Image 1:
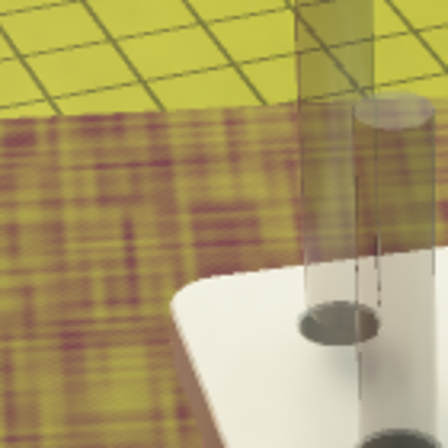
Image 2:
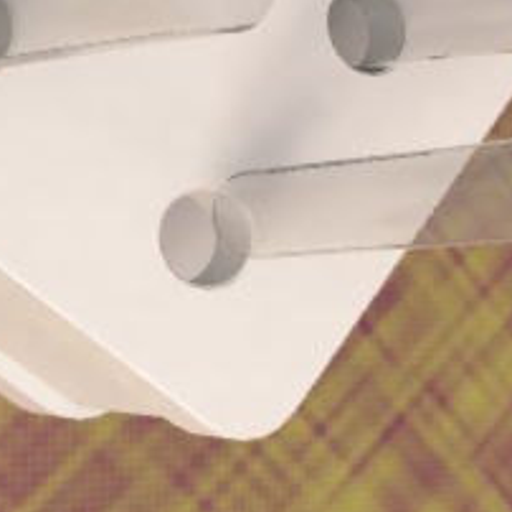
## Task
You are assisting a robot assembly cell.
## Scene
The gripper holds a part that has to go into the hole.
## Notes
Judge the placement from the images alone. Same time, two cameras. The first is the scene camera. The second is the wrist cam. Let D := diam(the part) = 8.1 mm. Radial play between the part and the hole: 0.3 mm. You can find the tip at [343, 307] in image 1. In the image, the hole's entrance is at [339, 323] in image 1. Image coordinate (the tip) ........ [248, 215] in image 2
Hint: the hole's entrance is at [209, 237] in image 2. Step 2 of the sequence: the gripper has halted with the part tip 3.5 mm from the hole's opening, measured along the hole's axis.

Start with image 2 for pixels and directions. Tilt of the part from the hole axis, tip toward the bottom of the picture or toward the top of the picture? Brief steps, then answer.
Tip at [248, 215]
30 mm back along its center line: [473, 194]
If it were straight, that would be at [451, 211]
The difference has a component of 16.9 px toward the top of the picture
At about 12.54 px/mm, that's 16.9 / 12.54 = 1.3 mm
Its rear end leans asin(1.3 / 30) = 2° that way, so its tip points toward the bottom of the picture
Final answer: Down
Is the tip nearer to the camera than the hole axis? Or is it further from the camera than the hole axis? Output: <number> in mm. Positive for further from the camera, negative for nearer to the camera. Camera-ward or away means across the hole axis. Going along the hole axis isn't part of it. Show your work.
Image 2: tip at [248, 215], hole at [209, 237]
Image 1: tip at [343, 307], hole at [339, 323]
Let g be the gap along the axis, d the offset away from image 2's camera, and s the offset downward in image 2
s ≈ -1.9 mm
In image 2 it looks 3.3 mm out along the axis: 0.48 g + 0.88 d + 0.01 s = 3.3
In image 1 it looks 1.7 mm out along the axis: 0.86 g - 0.41 d + 0.3 s = 1.7
Solving: g = 3.5 mm, d = 1.9 mm
Final answer: 1.9
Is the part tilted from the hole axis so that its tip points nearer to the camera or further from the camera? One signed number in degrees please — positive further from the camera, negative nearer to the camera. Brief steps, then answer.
Tip at [248, 215]
30 mm back along its center line: [473, 194]
If it were straight, that would be at [451, 211]
The difference has a component of 24.1 px further from the camera
At about 10.37 px/mm, that's 24.1 / 10.37 = 2.3 mm
Its rear end leans asin(2.3 / 30) = 4° that way, so its tip points nearer to the camera
Final answer: -4
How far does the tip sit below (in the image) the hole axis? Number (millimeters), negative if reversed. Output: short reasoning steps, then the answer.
Tip at [248, 215], hole at [209, 237]
Gap along the axis ≈ 3.5 mm
Pushed straight in, it lands at [227, 216]
Its miss has a component of 21.4 px toward the top of the picture
Scale that way ≈ 10.99 px/mm
Offset = 21.4 / 10.99 = 1.9 mm
Final answer: -1.9
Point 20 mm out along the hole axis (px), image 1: [335, 160]
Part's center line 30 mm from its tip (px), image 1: [335, 71]
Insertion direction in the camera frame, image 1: [-0.01, 0.84, 0.54]
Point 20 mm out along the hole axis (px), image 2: [334, 236]
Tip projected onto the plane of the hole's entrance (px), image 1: [343, 336]
